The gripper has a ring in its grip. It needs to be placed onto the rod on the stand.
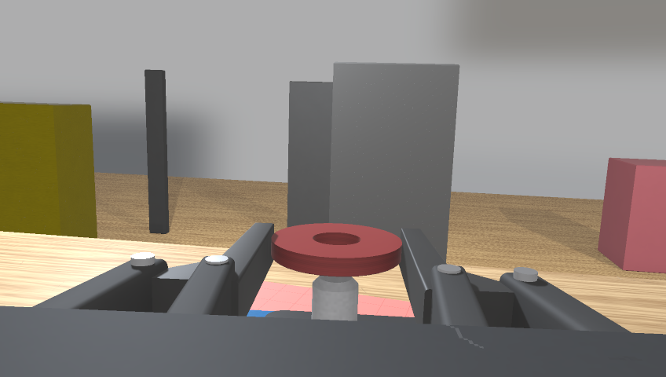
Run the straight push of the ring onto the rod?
Yes. It's lined up and straight, so guide it straight on.

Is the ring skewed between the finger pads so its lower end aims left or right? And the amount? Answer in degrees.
0°

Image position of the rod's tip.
[335, 277]

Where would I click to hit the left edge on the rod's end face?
[319, 276]

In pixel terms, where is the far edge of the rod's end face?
[335, 271]

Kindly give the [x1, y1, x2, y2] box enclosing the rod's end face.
[319, 271, 351, 282]

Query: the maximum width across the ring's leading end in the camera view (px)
130 px

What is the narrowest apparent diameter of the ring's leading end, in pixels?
38 px

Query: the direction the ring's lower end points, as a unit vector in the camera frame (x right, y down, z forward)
[-0.04, 0.99, 0.17]

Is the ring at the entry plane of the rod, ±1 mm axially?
no

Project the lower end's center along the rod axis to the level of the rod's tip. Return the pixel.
[335, 276]
